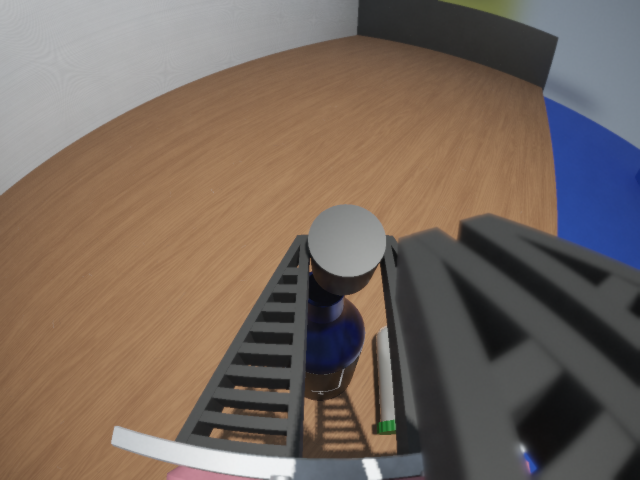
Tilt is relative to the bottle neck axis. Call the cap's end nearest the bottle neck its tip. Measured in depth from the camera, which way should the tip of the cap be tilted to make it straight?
Toward the camera

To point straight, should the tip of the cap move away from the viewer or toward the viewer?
toward

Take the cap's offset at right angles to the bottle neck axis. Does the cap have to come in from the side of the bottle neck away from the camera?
Yes

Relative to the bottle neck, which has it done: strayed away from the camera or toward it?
away

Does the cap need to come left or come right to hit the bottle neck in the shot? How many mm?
Left, 8.2 mm

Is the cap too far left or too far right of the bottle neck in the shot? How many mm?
Right, 8.2 mm
